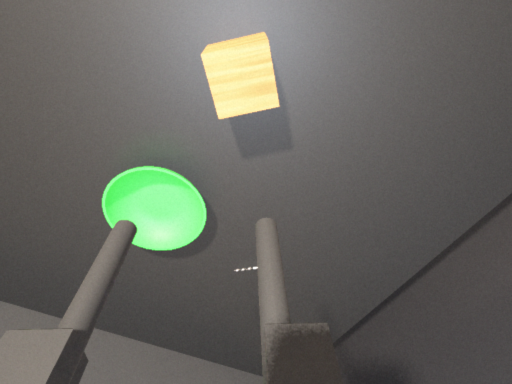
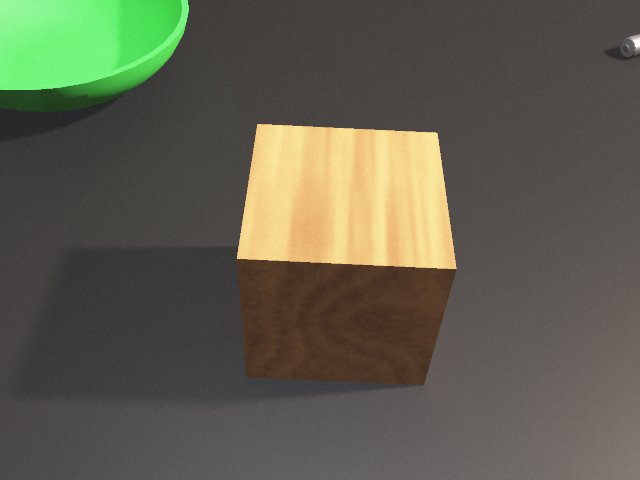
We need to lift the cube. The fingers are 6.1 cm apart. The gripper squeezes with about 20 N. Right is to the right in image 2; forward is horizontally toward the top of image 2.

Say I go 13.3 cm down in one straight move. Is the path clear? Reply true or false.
true
